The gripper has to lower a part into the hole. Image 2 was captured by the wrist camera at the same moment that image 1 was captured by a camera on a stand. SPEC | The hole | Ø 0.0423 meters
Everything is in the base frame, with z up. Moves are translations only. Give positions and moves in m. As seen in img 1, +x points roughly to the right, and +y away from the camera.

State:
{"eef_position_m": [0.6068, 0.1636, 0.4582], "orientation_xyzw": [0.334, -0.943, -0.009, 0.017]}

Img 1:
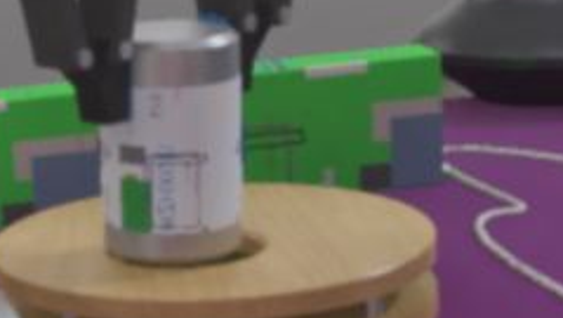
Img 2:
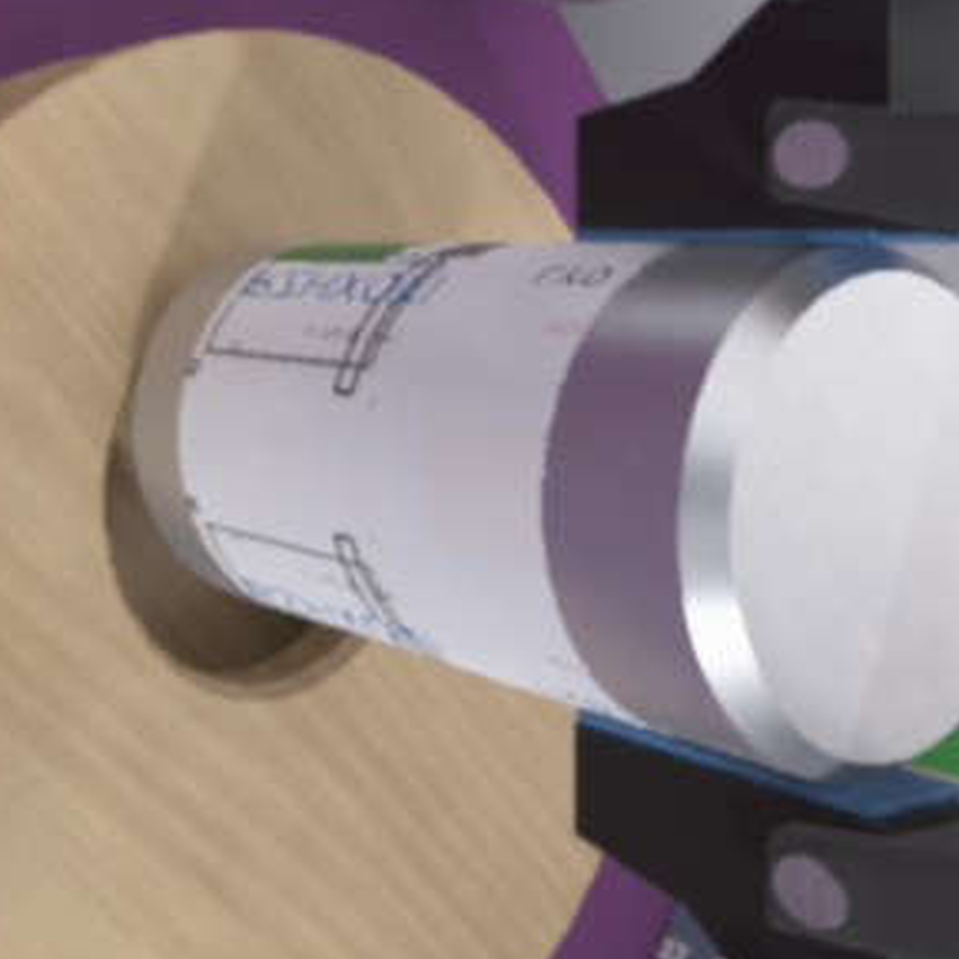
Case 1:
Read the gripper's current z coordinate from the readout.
0.4582 m
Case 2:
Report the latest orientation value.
[0.334, -0.943, -0.009, 0.017]
